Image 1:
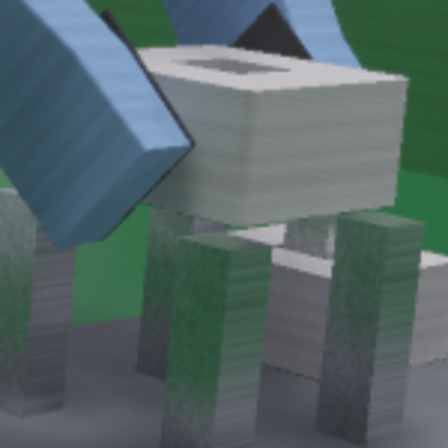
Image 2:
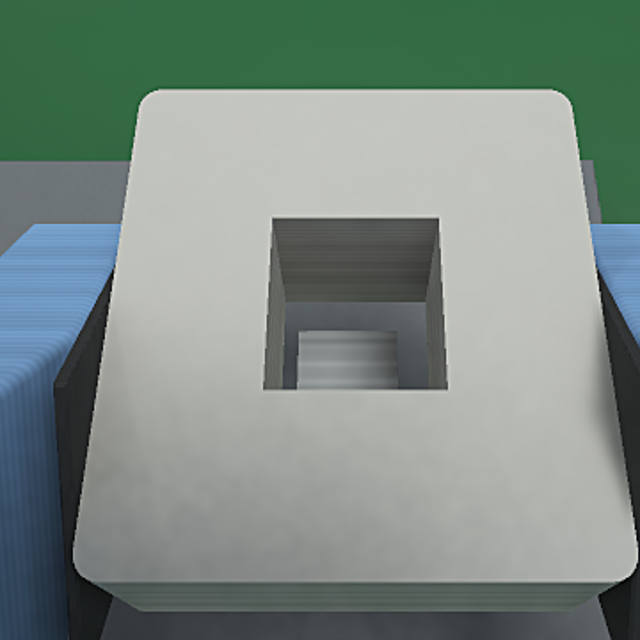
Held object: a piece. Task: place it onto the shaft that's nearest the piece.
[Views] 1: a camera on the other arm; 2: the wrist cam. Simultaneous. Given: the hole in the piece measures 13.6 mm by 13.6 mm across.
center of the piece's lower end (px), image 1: (220, 192)
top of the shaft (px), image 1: (226, 241)
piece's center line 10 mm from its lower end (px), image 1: (226, 128)
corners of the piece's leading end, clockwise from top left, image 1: (43, 179), (204, 162), (399, 206), (239, 229)
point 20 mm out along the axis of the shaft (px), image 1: (238, 112)
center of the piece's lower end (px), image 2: (355, 373)
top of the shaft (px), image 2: (347, 381)
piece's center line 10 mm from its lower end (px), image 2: (355, 339)
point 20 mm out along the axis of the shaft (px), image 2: (345, 312)
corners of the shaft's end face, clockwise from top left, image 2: (299, 331), (396, 331), (399, 435), (295, 435)
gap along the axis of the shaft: 7.4 mm
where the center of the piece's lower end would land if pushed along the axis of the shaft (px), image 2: (355, 395)
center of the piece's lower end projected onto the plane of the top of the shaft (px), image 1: (215, 240)

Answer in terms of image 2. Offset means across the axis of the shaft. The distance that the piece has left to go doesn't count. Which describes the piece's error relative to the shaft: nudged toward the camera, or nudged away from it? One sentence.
It's nudged toward the camera.

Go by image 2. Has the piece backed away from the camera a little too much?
No
